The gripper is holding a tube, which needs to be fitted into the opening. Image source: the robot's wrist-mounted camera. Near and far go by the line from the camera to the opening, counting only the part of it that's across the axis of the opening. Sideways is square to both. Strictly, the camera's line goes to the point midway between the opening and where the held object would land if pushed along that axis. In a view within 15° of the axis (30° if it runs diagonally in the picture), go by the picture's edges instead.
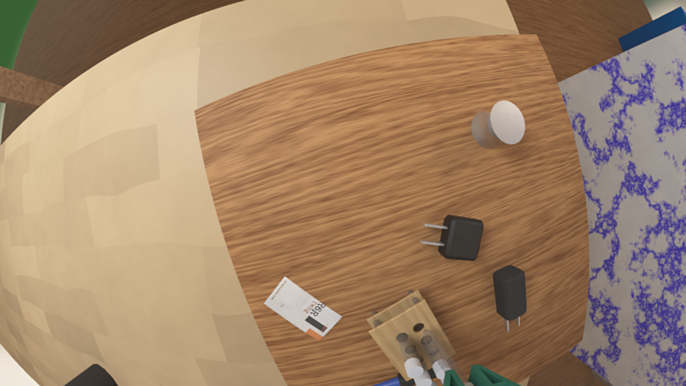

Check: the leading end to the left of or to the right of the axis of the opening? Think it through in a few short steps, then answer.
Leading end at [425, 330], opening at [418, 328]
Gap along the axis ≈ 6.7 mm
Pushed straight in, it lands at [422, 325]
Its miss has a component of 4.2 px right
Scale that way ≈ 1.42 px/mm
Offset = 4.2 / 1.42 = 3.0 mm
Final answer: Right
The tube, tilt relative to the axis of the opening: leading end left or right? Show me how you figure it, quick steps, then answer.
Leading end at [425, 330]
30 mm back along its center line: [441, 354]
If it were straight, that would be at [438, 355]
The difference has a component of 2.4 px right
At about 1.71 px/mm, that's 2.4 / 1.71 = 1.4 mm
Its back end leans asin(1.4 / 30) = 3° that way, so its leading end points left
Final answer: Left
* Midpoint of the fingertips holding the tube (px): [460, 379]
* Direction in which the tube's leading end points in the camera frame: [-0.05, -0.03, 1.00]
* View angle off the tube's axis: 38 deg
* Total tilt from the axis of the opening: 3 deg
